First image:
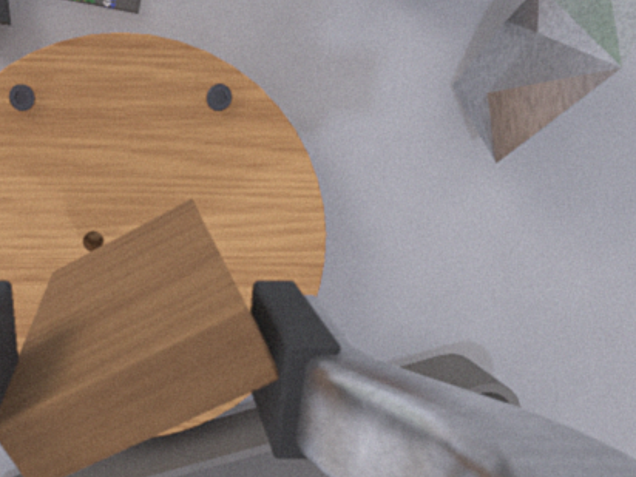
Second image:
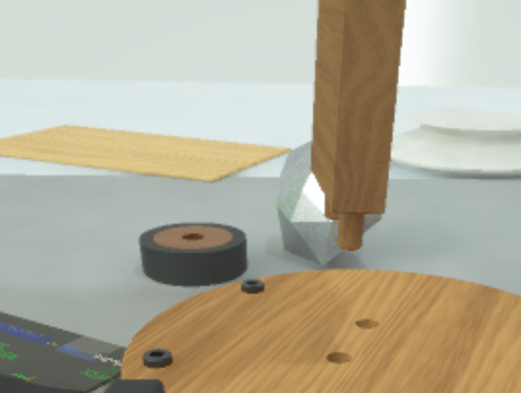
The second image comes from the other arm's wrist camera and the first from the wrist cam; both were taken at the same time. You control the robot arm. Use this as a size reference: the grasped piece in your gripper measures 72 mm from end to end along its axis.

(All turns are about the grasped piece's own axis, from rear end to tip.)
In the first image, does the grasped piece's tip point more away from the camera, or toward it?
Away
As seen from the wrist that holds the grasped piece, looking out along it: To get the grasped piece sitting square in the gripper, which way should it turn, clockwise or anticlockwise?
Clockwise
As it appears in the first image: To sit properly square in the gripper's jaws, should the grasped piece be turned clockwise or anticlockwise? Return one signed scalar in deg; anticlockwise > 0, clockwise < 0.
-28.1
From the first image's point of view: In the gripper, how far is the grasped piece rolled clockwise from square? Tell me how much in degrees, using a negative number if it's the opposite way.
-28.1
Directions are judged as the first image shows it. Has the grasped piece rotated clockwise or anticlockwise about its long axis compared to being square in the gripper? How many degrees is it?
Anticlockwise, 28.1°
